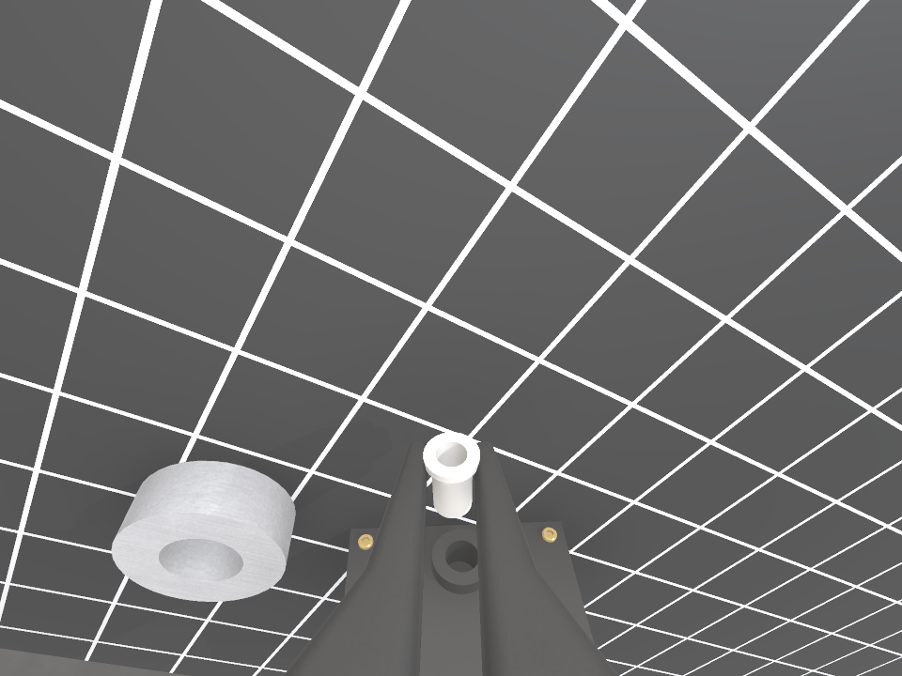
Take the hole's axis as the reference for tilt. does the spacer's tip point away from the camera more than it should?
yes

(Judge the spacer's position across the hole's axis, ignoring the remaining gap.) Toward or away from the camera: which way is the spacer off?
Toward the camera

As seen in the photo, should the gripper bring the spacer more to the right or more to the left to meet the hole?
It should bring it more to the right.

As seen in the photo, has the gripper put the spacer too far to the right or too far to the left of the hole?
It has put it too far to the left.

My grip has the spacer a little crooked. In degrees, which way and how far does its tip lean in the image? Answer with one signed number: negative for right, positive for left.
-3°

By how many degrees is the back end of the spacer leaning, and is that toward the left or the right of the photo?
3°, toward the left.
